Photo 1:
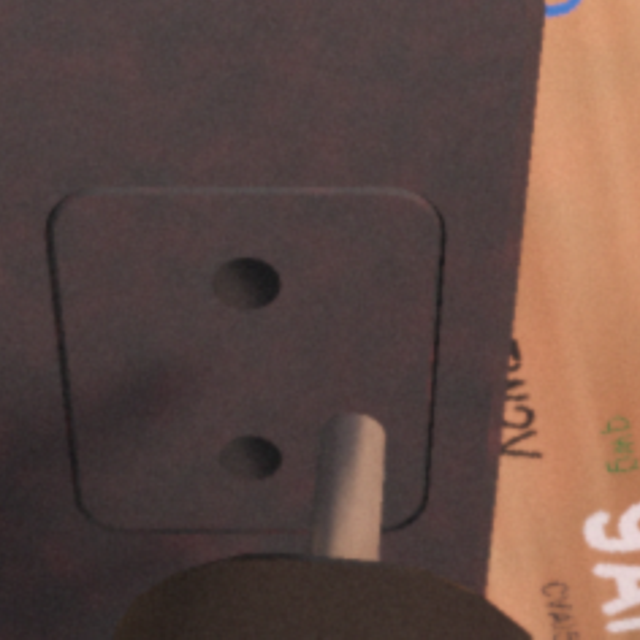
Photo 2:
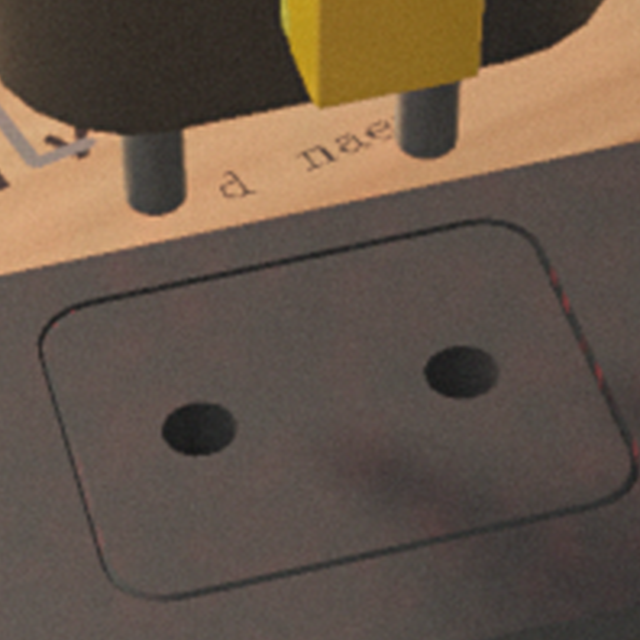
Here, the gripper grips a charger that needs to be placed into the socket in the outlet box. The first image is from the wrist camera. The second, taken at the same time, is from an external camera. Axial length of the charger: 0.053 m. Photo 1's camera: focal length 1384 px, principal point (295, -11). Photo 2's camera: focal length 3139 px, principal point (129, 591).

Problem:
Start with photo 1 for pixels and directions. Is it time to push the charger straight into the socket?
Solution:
Not yet. Swing the charger's rear end 6 deg to the right, pivoting on its tip. Shift the charger 7.7 mm to the left. Then guide it straight in.
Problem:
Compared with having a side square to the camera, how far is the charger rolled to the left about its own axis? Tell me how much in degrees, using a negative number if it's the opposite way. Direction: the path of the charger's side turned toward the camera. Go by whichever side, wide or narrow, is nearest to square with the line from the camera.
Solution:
2
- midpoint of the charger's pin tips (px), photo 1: (350, 526)
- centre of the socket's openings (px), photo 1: (248, 375)
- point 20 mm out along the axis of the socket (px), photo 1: (239, 590)
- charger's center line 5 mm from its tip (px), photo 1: (345, 587)
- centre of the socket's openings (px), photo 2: (331, 400)
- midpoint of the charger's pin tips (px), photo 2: (291, 169)
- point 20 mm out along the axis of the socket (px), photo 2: (322, 184)
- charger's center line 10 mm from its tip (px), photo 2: (290, 64)
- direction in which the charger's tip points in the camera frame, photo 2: [0.05, 0.58, 0.81]
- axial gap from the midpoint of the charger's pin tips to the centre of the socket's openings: 15.0 mm
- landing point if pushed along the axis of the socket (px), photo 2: (299, 328)
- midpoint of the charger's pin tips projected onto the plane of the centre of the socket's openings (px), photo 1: (344, 372)
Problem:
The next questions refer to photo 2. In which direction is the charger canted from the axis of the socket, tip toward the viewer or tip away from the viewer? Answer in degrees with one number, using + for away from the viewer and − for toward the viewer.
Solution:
6
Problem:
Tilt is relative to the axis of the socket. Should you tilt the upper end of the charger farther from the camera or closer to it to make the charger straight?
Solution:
farther
